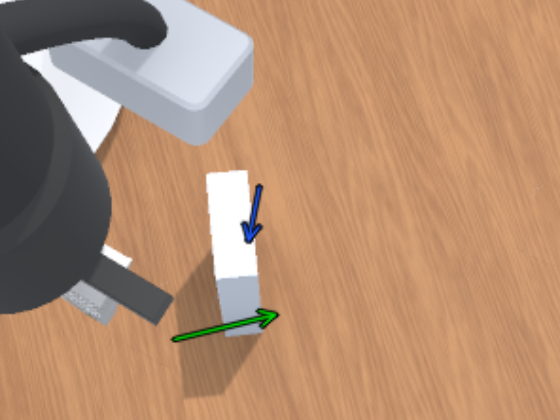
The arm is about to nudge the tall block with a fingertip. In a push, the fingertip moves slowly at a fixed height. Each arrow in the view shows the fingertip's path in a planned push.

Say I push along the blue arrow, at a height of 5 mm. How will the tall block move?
It slides along with almost no turn.
